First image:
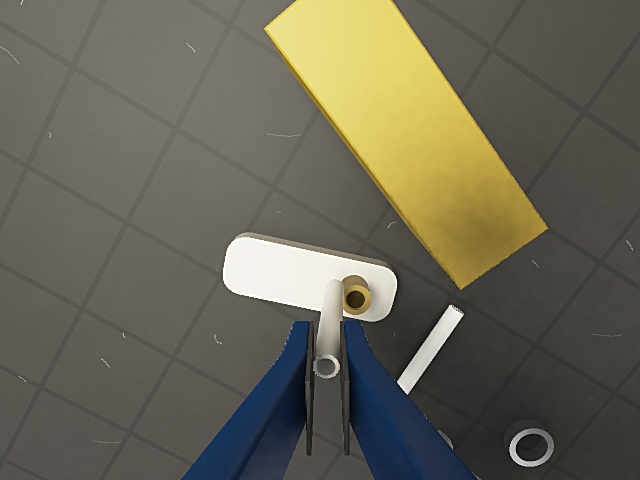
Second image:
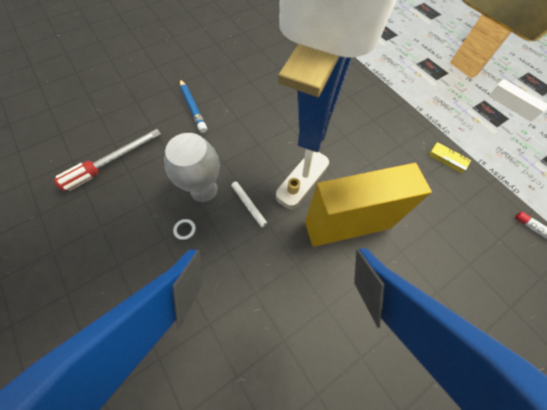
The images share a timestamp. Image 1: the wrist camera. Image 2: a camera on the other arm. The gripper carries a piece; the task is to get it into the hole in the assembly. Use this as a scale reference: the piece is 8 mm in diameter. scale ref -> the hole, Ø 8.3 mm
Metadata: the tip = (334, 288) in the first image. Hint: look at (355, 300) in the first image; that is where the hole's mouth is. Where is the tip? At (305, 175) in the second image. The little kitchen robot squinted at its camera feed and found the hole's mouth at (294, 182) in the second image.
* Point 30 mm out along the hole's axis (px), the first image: (360, 327)
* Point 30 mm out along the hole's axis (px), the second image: (296, 168)
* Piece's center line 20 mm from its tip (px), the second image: (307, 163)
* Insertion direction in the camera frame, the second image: [-0.02, 0.44, 0.90]
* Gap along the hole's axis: 8.4 mm
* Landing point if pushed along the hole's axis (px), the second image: (304, 179)
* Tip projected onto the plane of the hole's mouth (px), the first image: (334, 281)

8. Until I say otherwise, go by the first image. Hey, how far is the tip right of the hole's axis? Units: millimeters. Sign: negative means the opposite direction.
-8.3

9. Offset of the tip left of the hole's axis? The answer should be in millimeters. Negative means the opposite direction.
+8.3

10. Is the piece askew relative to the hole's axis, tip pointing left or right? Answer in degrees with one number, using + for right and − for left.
+4

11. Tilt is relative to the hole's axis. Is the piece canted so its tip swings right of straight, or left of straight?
Right

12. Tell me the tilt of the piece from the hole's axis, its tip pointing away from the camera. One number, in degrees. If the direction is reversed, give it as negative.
-2

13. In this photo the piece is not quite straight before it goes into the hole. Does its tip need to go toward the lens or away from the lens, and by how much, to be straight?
Away from the lens, 2°

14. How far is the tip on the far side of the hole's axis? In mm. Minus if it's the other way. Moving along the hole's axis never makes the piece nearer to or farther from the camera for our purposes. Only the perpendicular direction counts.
-9.7

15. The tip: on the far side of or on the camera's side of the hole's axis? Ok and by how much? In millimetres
9.7 mm to the camera's side
